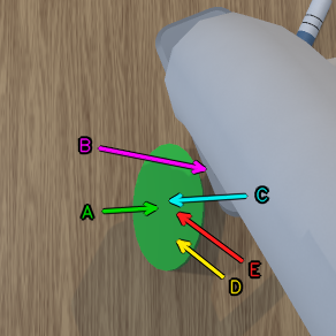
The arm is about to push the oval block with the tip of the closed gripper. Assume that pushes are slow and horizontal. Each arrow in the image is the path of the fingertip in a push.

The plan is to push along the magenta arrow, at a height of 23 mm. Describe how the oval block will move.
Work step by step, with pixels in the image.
The push goes from [100, 148] to [203, 168].
In the image, it goes mostly right.
The center of mass is at [169, 207].
The push's line passes above the center of mass.
Pushing right, above the center of mass, turns it clockwise.
Answer: It slides, and turns clockwise by about 45° (seen from above).
